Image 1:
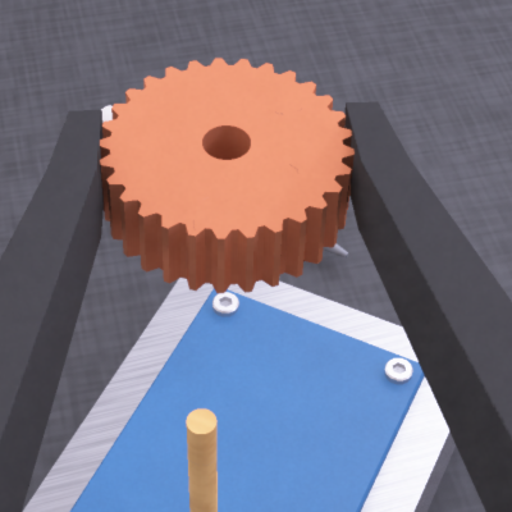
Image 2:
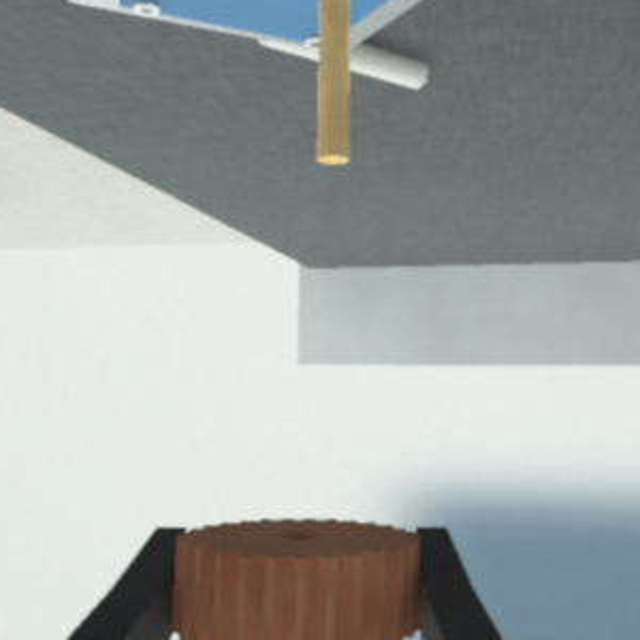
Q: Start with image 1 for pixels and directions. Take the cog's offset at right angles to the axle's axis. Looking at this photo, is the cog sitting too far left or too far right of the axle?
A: It's sitting too far right.
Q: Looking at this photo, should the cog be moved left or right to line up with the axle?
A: It should be moved left.
